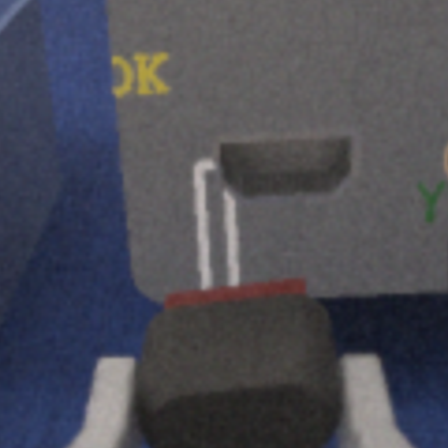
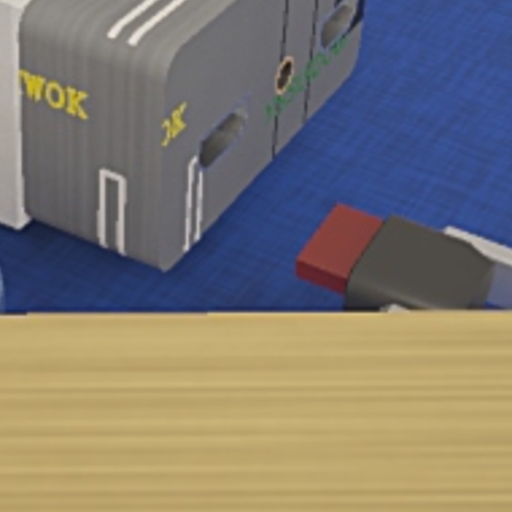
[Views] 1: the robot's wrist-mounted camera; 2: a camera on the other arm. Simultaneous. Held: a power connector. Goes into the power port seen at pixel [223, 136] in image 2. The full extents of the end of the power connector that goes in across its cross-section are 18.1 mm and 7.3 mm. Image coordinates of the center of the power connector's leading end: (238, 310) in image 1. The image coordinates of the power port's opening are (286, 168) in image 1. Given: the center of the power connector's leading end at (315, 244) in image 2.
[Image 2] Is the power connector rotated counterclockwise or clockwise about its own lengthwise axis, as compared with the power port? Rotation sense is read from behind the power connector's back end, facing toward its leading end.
Counterclockwise
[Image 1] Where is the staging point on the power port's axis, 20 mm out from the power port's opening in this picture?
(292, 213)
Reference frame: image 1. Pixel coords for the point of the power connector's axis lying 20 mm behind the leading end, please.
(239, 379)
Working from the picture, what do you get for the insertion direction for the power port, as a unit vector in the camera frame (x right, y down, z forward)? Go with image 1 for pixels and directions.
[0.00, -0.47, 0.88]
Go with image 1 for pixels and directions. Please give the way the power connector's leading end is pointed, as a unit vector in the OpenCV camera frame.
[0.00, -0.47, 0.88]
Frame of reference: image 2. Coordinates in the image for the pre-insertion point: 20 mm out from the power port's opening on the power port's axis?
(314, 169)
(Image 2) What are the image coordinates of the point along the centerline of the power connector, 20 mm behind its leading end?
(411, 280)
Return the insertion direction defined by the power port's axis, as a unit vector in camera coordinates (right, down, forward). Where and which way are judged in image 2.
[-0.89, -0.31, 0.35]
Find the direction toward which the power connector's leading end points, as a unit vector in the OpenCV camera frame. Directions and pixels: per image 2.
[-0.89, -0.31, 0.35]
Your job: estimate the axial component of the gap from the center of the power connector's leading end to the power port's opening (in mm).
25.0
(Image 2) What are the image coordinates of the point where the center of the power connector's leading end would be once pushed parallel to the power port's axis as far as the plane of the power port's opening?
(201, 200)
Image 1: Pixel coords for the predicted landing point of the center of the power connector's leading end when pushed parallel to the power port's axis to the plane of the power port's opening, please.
(237, 243)
